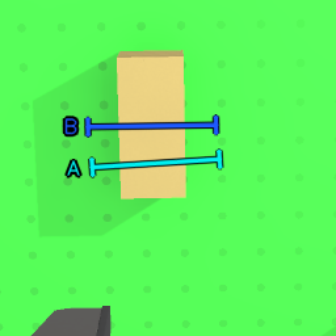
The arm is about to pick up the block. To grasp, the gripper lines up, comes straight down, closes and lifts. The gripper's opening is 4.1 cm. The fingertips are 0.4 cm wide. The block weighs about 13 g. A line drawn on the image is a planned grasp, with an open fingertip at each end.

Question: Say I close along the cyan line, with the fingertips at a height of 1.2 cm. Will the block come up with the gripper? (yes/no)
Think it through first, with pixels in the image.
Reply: Open fingertips: (92, 167) and (219, 159)
Way in: clear.
The fingers overlap it by 0.4 cm from their tips.
Width at the pads: 2.0 cm
Once gripped, the pads press on it head-on.
Weight: about 13 g
Center of mass: (152, 123), 1.2 cm horizontally from the middle of where it's gripped
The pads can hold that.
Answer: yes
